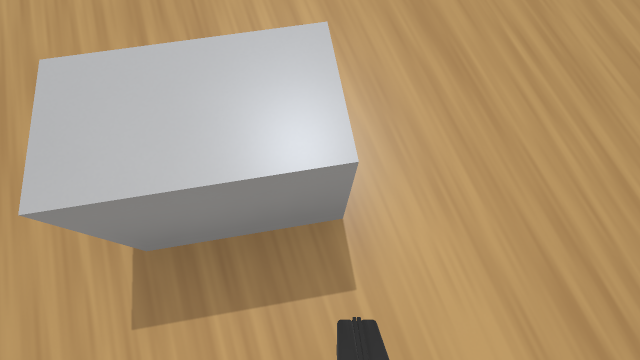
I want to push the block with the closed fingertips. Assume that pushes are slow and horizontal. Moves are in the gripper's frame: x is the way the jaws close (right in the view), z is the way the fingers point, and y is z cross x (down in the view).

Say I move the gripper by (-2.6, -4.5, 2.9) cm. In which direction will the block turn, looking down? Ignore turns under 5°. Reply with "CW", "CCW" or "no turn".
CCW

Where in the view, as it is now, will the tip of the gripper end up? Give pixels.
(271, 153)

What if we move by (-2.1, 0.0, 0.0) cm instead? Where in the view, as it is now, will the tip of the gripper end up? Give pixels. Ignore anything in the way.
(279, 331)

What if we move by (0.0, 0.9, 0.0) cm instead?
(355, 358)

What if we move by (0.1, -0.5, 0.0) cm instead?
(358, 315)
